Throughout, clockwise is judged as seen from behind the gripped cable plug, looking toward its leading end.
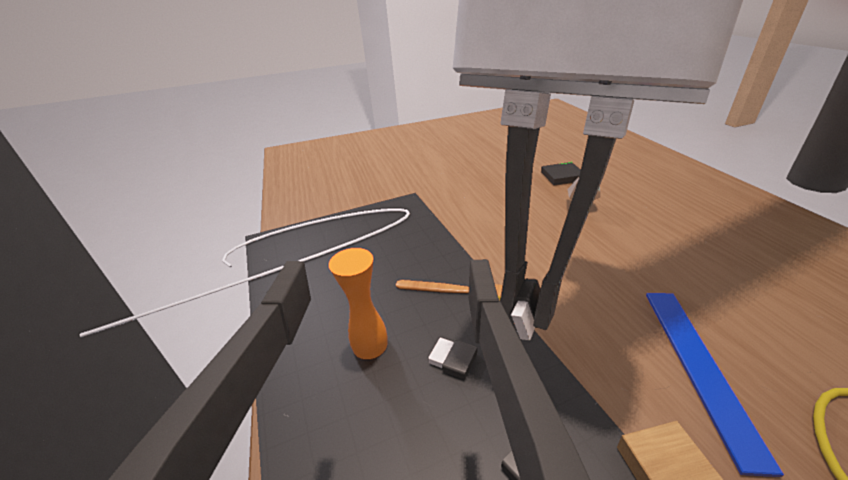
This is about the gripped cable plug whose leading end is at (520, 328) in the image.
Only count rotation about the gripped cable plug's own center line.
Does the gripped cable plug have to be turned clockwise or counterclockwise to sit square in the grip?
counterclockwise
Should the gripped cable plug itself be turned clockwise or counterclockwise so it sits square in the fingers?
counterclockwise
